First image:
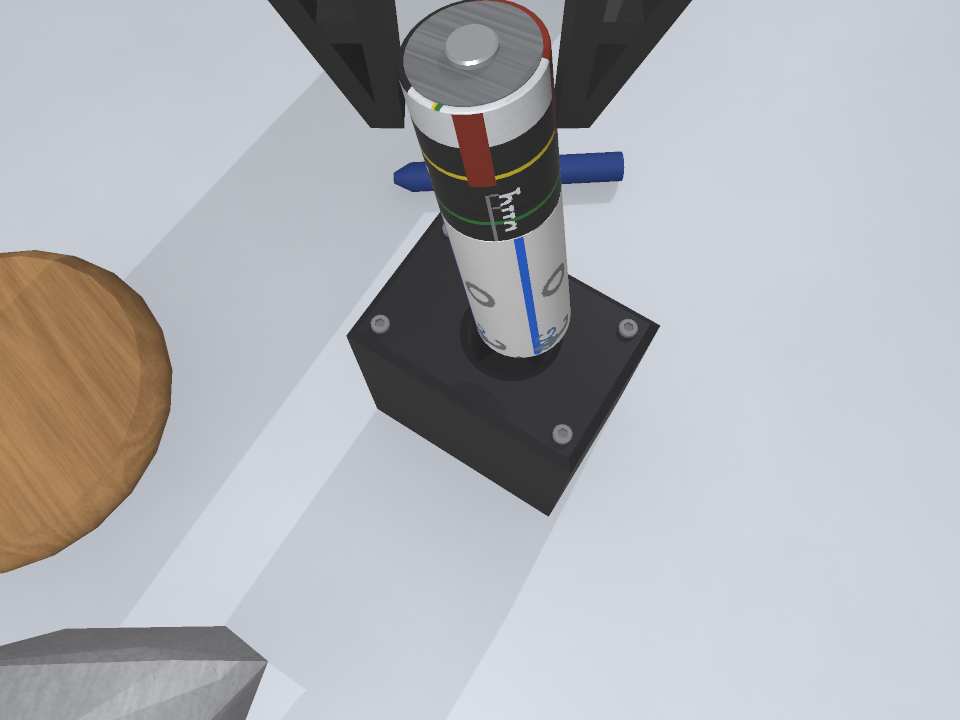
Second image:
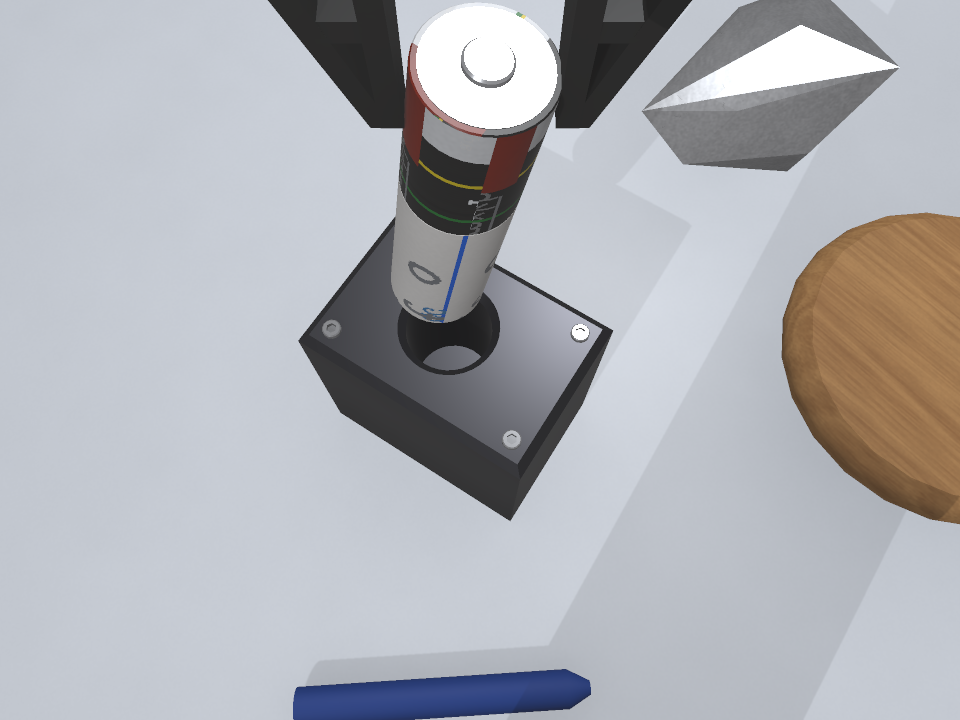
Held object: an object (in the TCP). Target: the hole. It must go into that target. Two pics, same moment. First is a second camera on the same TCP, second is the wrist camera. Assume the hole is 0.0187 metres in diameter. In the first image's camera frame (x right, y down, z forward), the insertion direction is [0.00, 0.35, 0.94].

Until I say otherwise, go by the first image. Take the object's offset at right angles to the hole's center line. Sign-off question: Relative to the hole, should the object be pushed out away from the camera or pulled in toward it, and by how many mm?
Out away from the camera, 2.9 mm
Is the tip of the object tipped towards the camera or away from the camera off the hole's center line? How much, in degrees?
3° towards
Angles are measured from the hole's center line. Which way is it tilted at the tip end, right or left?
right
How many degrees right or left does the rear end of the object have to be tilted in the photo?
9° right.
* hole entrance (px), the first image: [511, 332]
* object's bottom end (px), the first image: [522, 315]
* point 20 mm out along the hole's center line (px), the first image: [515, 291]
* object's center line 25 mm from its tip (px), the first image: [509, 243]
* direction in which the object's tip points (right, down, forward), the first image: [0.14, 0.42, 0.90]
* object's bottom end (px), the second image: [437, 279]
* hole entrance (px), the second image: [448, 326]
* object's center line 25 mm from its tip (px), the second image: [451, 222]
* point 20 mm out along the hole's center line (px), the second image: [444, 284]
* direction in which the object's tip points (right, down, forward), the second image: [-0.14, 0.28, 0.95]
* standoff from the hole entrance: 0.0160 m
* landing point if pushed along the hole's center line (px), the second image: [441, 313]
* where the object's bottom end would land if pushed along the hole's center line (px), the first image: [518, 346]
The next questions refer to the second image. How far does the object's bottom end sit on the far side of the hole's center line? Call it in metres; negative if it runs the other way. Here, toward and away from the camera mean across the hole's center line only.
0.0033
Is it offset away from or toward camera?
Away
